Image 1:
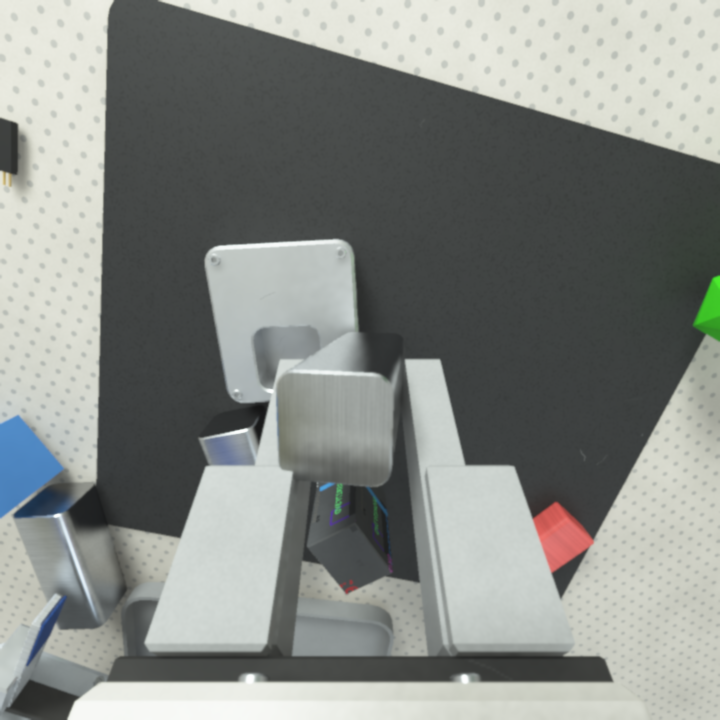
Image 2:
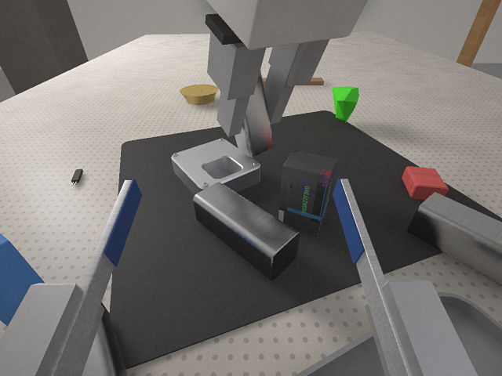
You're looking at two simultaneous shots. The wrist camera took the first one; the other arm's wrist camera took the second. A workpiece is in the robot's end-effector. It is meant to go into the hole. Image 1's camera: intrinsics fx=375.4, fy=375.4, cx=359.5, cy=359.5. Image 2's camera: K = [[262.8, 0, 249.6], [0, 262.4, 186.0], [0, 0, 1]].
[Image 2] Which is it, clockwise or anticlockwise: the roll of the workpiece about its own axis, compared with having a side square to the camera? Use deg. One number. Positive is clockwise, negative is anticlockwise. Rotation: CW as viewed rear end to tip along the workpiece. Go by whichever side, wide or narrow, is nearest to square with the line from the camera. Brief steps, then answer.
Across its tip, its midline runs from [244, 153] to [267, 142]
Square to the camera, that would run from [242, 150] to [269, 144]
So it's rolled about 28° anticlockwise
Final answer: -28

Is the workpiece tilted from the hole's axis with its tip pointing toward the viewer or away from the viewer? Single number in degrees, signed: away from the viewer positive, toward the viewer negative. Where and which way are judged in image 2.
-2

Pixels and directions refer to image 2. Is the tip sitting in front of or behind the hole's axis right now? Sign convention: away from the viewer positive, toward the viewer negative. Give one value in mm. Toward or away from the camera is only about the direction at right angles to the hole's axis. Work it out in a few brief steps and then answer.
Image 2: tip at [256, 147], hole at [221, 166]
Image 1: tip at [372, 364], hole at [288, 359]
Let g be the gap along the axis, d the offset away from image 2's camera, and s the offset to the right in image 2
s ≈ 34.2 mm
In image 2 it looks 16.3 mm out along the axis: 0.84 g + 0.54 d - 0.04 s = 16.3
In image 1 it looks -16.6 mm out along the axis: 0.36 g - 0.93 d - 0.02 s = -16.6
Solving: g = 8.0 mm, d = 20.2 mm
Final answer: 20.2

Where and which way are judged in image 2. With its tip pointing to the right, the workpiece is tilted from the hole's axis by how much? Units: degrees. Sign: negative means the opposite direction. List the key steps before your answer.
Tip at [256, 147]
30 mm back along its center line: [249, 119]
If it were straight, that would be at [256, 119]
The difference has a component of 6.2 px to the left
At about 1.07 px/mm, that's 6.2 / 1.07 = 5.8 mm
Its rear end leans asin(5.8 / 30) = 11° that way, so its tip points to the right
Final answer: 11

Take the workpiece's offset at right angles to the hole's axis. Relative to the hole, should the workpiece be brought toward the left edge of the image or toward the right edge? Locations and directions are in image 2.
It should be brought toward the left edge.
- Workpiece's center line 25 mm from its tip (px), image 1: [364, 377]
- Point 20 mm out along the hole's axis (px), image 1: [279, 374]
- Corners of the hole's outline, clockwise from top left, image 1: [250, 329], [318, 325], [323, 388], [260, 391]
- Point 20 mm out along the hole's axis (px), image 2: [220, 148]
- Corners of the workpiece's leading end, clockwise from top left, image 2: [237, 149], [259, 138], [275, 146], [252, 158]
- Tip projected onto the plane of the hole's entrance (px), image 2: [256, 154]
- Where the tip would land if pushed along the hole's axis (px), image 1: [371, 358]

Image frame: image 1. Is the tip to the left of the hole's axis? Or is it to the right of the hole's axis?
Right

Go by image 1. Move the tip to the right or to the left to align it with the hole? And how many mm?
38.4 mm left
